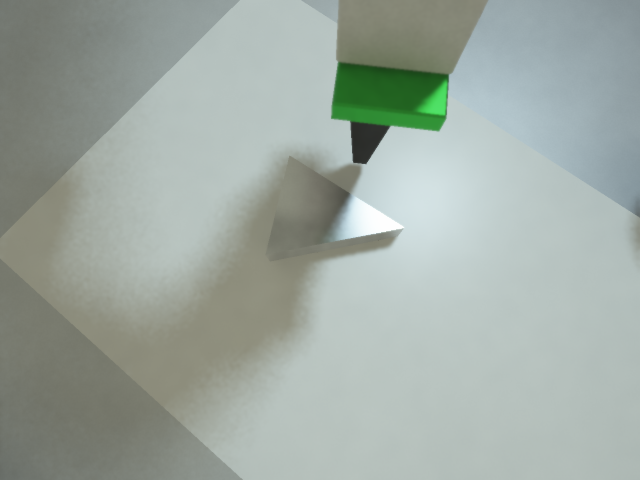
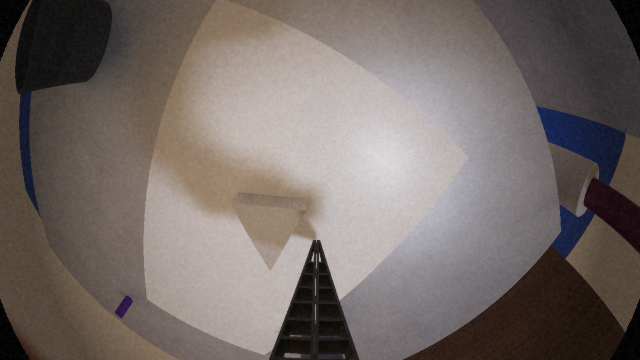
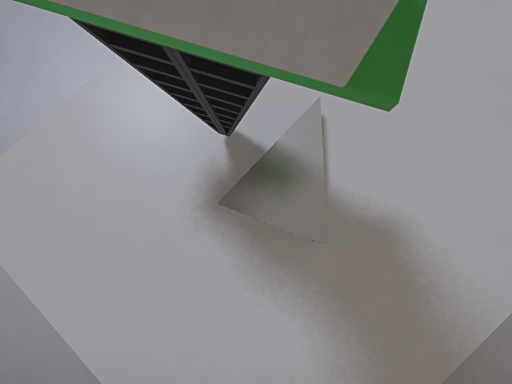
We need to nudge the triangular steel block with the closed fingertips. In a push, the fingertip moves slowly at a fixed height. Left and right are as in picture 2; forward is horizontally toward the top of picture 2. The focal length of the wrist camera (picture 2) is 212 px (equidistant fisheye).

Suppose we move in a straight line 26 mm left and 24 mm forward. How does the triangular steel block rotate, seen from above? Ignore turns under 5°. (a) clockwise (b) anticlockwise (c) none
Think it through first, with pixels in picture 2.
The push goes from (316, 243) to (278, 215).
In picture 2, it goes mostly left.
The center of mass is at (270, 225).
The push's line passes above the center of mass.
Pushing left, above the center of mass, turns it counterclockwise.
Answer: b

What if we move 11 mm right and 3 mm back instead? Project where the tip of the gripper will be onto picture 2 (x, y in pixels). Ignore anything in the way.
(331, 246)

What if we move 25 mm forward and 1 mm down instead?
(316, 214)
